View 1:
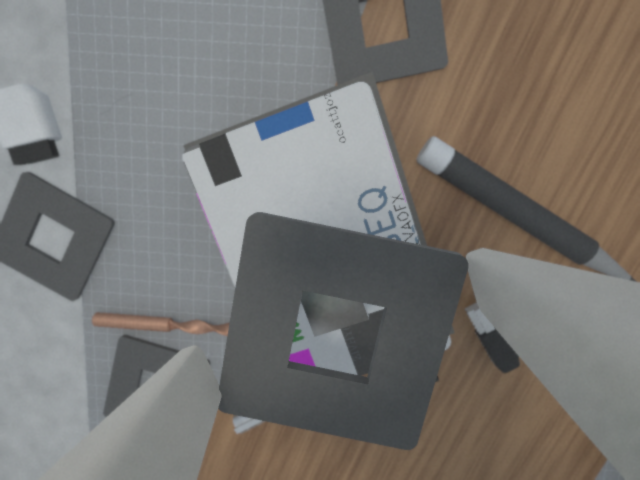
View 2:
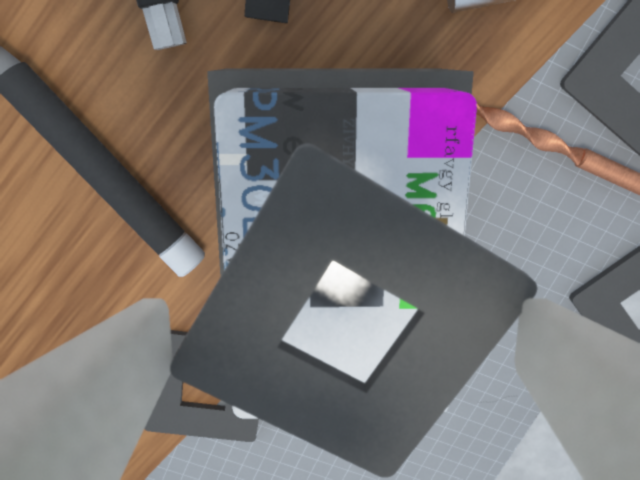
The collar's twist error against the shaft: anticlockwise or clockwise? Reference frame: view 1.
The twist error is clockwise.

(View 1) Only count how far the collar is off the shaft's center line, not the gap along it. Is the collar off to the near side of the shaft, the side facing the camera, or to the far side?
near

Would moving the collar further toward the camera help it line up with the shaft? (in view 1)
No

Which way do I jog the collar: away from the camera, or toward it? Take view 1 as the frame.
away

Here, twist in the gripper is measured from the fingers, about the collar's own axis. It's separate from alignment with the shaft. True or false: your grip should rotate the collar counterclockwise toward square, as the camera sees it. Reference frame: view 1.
True

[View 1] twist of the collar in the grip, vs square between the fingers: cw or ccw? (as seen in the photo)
cw

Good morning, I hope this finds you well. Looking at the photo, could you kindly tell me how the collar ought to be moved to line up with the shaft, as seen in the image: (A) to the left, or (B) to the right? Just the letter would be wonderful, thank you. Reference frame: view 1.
A

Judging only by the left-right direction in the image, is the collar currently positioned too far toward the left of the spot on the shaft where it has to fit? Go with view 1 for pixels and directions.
No
